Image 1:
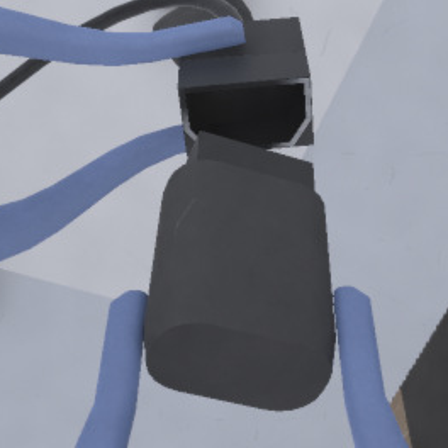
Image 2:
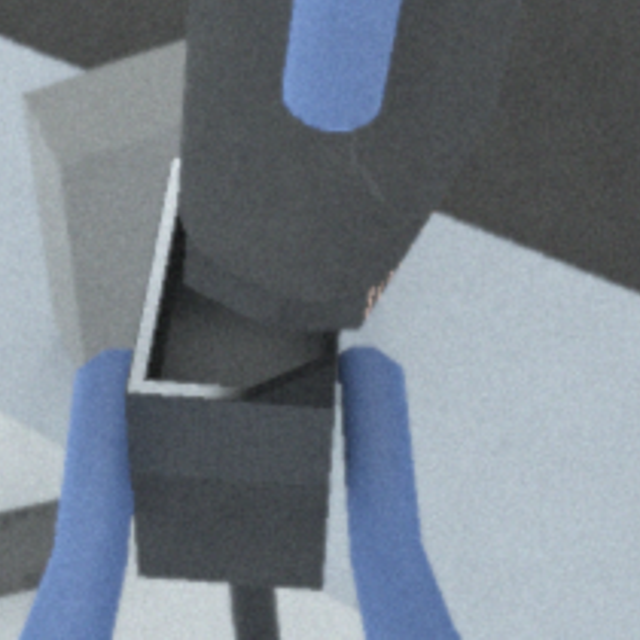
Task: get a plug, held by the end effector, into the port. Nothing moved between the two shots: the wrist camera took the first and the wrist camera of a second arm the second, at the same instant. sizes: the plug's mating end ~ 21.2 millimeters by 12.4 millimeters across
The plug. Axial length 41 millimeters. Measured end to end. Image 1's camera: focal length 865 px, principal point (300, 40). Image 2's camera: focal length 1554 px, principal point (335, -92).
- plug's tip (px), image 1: (245, 171)
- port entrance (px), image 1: (247, 117)
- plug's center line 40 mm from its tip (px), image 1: (240, 361)
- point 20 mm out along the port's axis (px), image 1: (252, 185)
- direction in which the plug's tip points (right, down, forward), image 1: [-0.04, -0.54, 0.84]
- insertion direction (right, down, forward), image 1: [-0.09, -0.47, 0.88]
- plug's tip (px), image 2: (330, 223)
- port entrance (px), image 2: (245, 272)
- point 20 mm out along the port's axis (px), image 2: (246, 82)
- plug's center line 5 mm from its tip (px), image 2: (337, 179)
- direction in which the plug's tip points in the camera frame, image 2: [-0.10, 0.76, 0.64]
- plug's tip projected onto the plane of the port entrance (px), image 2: (327, 290)
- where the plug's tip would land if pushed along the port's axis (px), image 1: (243, 146)
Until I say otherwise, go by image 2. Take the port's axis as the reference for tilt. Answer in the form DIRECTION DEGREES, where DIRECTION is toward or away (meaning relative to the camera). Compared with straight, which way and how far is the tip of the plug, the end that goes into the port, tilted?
away 4
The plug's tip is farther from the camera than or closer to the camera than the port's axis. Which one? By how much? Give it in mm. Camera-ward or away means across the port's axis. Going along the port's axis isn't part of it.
closer, 1.6 mm
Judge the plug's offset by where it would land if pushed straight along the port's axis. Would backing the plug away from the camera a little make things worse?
No
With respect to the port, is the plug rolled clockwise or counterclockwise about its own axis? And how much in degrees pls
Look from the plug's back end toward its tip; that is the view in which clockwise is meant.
clockwise, 24°
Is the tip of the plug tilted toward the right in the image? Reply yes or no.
no
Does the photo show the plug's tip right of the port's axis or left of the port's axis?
right
